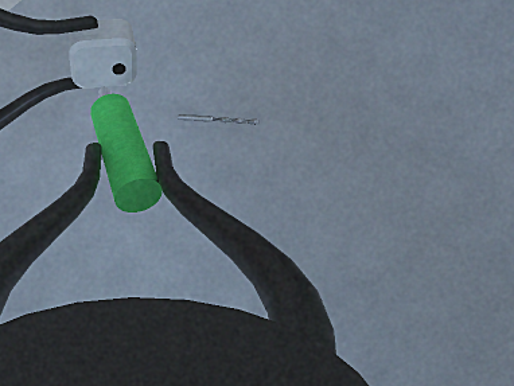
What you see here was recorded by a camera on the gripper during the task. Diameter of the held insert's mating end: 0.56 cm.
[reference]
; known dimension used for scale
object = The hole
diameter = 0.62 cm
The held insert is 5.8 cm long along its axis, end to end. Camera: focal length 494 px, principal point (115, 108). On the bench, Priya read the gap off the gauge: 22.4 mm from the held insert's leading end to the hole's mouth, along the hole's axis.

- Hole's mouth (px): (119, 69)
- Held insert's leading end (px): (103, 89)
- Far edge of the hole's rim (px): (119, 74)
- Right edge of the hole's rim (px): (126, 68)
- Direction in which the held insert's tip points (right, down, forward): [-0.21, -0.61, 0.77]
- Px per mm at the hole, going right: 2.2
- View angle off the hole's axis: 35 deg
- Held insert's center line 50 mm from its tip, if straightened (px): (110, 180)
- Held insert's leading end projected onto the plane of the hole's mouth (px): (101, 58)
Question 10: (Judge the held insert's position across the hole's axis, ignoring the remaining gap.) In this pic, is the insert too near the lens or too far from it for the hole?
Too near
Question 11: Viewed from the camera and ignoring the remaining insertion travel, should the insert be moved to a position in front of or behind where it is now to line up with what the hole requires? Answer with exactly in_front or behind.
behind
